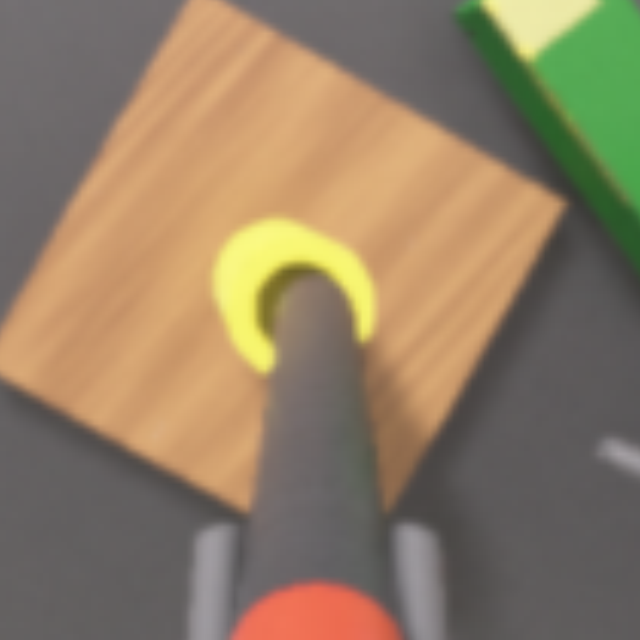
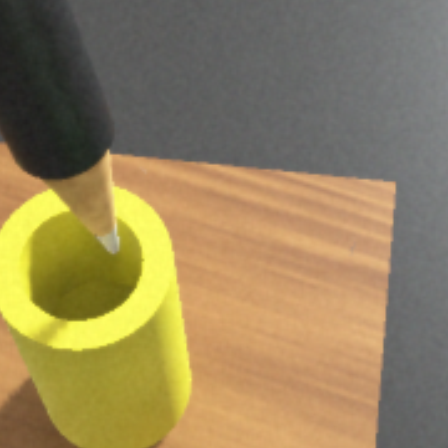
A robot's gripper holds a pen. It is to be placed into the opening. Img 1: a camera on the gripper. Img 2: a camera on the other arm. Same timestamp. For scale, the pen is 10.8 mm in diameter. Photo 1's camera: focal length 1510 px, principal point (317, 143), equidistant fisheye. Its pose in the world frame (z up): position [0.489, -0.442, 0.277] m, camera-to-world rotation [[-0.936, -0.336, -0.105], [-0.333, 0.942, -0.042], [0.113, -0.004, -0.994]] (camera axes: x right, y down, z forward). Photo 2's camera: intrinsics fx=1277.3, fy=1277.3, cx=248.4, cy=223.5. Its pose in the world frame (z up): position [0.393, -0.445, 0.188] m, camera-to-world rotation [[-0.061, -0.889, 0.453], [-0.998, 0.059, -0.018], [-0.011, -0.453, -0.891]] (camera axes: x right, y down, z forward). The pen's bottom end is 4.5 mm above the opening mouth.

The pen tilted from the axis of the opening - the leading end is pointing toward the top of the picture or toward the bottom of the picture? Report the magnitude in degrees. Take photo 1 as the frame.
Up, 5°
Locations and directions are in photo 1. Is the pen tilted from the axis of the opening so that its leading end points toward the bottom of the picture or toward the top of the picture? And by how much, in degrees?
Up, 5°
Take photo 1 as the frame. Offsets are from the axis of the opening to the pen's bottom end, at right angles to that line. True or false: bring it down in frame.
True
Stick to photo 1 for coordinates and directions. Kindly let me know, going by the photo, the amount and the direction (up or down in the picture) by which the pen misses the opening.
Up, 4 mm
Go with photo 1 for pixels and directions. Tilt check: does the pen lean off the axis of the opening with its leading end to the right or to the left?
Right
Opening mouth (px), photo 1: (300, 308)
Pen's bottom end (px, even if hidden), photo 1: (317, 285)
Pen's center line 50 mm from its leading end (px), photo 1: (317, 359)
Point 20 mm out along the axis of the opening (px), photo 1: (315, 323)
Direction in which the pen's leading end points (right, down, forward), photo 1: [0.00, -0.08, 1.00]
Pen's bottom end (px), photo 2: (113, 249)
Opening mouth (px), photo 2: (81, 263)
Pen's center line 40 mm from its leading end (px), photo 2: (14, 28)
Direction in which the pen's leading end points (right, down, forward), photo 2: [0.13, 0.51, 0.85]
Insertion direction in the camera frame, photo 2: [0.01, 0.45, 0.89]
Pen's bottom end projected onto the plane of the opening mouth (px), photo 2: (117, 265)
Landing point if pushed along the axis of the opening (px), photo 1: (314, 282)
